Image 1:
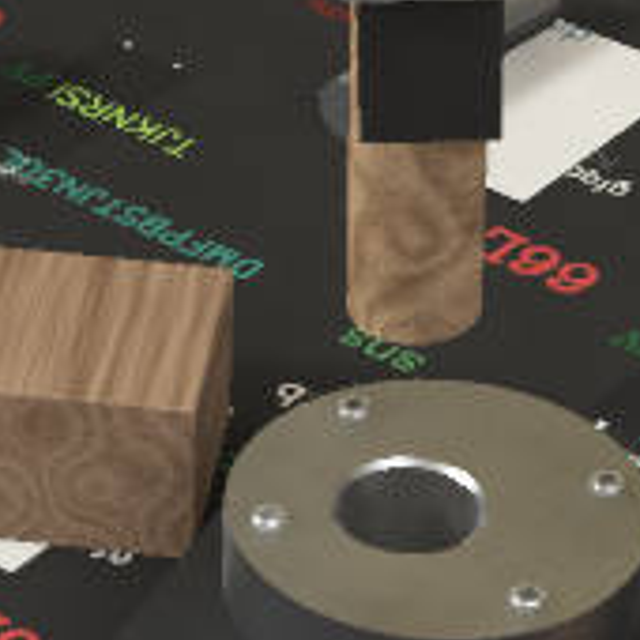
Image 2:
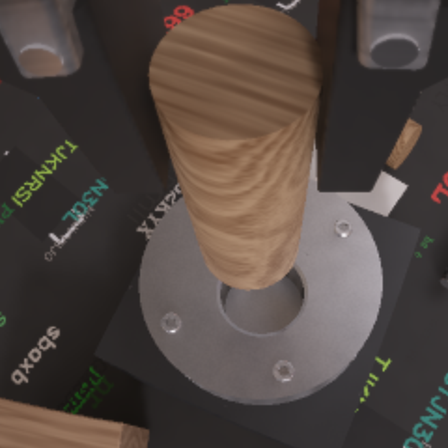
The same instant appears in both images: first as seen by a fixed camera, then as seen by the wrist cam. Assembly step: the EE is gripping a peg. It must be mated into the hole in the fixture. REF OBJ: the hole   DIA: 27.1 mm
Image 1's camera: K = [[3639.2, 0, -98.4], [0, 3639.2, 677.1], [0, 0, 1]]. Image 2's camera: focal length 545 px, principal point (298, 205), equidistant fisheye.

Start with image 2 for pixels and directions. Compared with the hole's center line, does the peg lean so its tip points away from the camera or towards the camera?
away
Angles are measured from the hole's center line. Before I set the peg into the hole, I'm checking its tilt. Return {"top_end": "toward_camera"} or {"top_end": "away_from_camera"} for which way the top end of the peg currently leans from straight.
{"top_end": "toward_camera"}
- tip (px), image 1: (413, 304)
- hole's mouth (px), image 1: (408, 505)
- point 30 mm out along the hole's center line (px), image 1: (417, 374)
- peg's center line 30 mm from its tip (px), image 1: (417, 164)
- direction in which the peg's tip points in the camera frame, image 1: [0.07, 0.74, 0.66]
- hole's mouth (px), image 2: (261, 291)
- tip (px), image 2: (249, 242)
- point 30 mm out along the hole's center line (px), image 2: (257, 258)
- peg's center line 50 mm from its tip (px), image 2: (240, 131)
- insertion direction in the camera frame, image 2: [-0.02, 0.45, 0.89]
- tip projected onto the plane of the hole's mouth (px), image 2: (258, 296)
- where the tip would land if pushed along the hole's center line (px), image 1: (400, 501)
